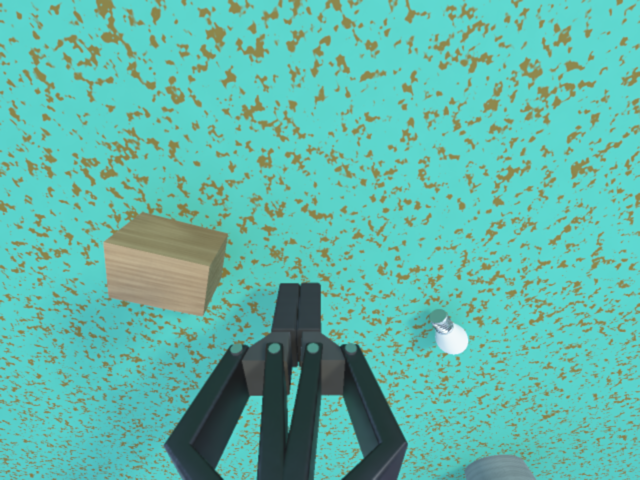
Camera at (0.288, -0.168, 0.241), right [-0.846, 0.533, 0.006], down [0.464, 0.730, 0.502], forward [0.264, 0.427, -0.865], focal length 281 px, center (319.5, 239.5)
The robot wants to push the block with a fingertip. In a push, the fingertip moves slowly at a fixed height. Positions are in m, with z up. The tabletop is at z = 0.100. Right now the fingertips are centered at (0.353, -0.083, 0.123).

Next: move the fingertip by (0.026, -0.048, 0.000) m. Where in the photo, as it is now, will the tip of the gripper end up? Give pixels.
(205, 261)

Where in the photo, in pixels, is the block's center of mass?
(172, 263)

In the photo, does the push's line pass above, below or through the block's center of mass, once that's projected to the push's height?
Above it

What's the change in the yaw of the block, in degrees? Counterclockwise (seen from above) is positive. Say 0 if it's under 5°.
20
